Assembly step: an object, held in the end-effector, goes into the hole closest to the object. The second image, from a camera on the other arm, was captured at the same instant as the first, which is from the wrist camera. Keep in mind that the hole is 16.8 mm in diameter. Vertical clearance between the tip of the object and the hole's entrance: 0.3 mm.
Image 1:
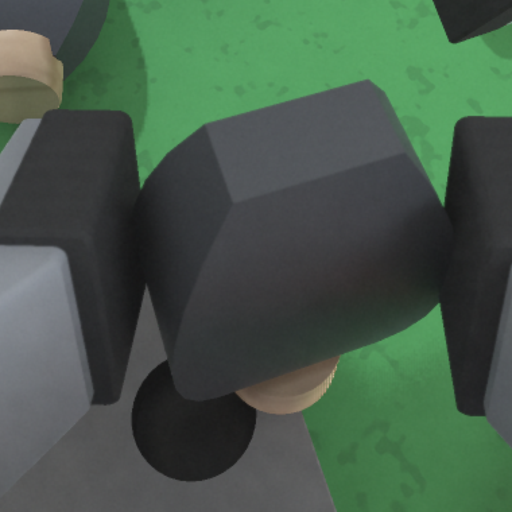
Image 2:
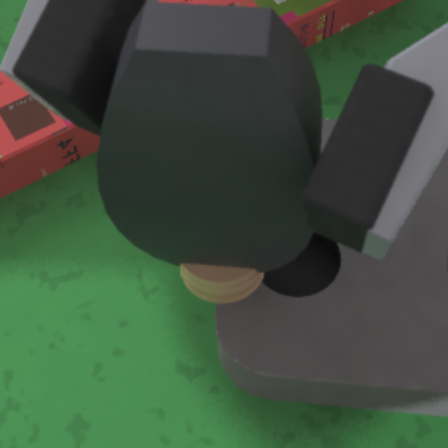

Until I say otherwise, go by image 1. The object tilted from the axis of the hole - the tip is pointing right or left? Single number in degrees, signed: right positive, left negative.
0
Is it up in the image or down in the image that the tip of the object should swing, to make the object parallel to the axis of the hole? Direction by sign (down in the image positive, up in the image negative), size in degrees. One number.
-1
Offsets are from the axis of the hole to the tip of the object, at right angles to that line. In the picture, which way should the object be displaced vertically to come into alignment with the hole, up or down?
Down
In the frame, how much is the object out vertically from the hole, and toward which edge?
8 mm, toward the top edge
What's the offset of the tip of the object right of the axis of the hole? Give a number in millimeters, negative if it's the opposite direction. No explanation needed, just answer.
12
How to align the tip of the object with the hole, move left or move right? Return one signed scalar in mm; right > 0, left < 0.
-12
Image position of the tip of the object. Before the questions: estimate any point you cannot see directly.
(279, 357)
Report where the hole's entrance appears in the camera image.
(194, 414)
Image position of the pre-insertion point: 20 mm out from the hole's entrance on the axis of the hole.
(185, 372)
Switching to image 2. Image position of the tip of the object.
(222, 266)
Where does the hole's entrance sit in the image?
(296, 256)
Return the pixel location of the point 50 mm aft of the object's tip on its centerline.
(208, 78)
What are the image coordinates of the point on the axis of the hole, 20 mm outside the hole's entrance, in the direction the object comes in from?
(303, 196)
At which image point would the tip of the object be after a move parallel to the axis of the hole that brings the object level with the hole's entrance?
(223, 266)
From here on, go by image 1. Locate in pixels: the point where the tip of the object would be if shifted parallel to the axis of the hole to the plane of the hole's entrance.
(279, 357)
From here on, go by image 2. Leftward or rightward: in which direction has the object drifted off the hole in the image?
Leftward
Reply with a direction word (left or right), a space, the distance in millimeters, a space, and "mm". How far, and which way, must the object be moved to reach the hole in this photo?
right 14 mm
